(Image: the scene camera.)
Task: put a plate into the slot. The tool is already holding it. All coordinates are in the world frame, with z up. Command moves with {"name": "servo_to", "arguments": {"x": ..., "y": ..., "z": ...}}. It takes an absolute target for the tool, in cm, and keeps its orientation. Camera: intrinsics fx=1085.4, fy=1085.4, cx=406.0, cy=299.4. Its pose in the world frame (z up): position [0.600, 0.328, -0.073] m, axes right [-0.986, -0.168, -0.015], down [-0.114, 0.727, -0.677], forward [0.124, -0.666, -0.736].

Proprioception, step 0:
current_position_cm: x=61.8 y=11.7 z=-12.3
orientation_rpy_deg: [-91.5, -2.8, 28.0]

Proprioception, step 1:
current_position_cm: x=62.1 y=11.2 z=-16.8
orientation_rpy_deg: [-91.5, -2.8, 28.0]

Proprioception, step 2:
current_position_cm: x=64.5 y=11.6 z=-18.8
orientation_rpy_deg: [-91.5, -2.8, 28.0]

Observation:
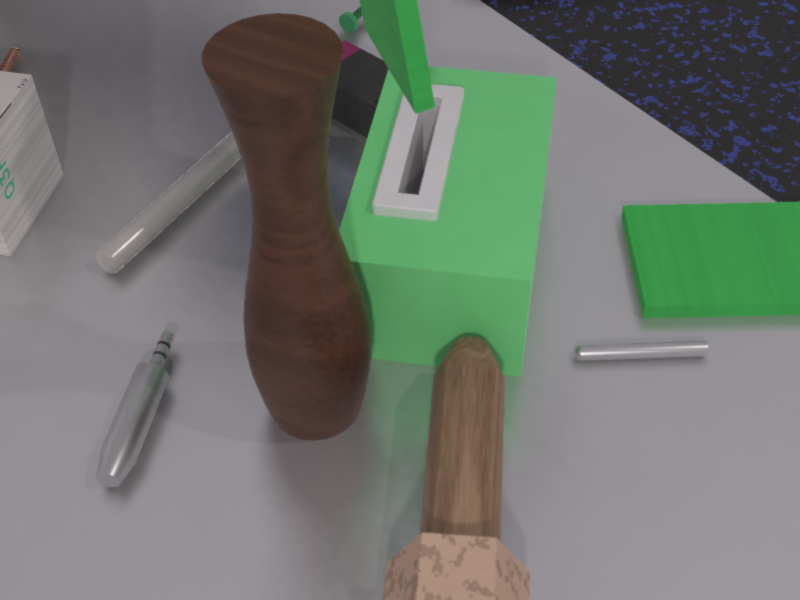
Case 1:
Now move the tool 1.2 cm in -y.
{"name": "servo_to", "arguments": {"x": 64.5, "y": 10.4, "z": -18.8}}
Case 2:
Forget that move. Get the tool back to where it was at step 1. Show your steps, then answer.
Now at x=64.5 y=11.6 z=-18.8
Move by x=-2.4 y=-0.4 z=2.0
x: 64.5 - 2.4 = 62.1
y: 11.6 - 0.4 = 11.2
z: -18.8 + 2.0 = -16.8
Answer: {"name": "servo_to", "arguments": {"x": 62.1, "y": 11.2, "z": -16.8}}
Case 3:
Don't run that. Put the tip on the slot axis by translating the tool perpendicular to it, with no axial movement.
{"name": "servo_to", "arguments": {"x": 64.1, "y": 10.9, "z": -18.8}}
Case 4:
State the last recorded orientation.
[-91.5, -2.8, 28.0]
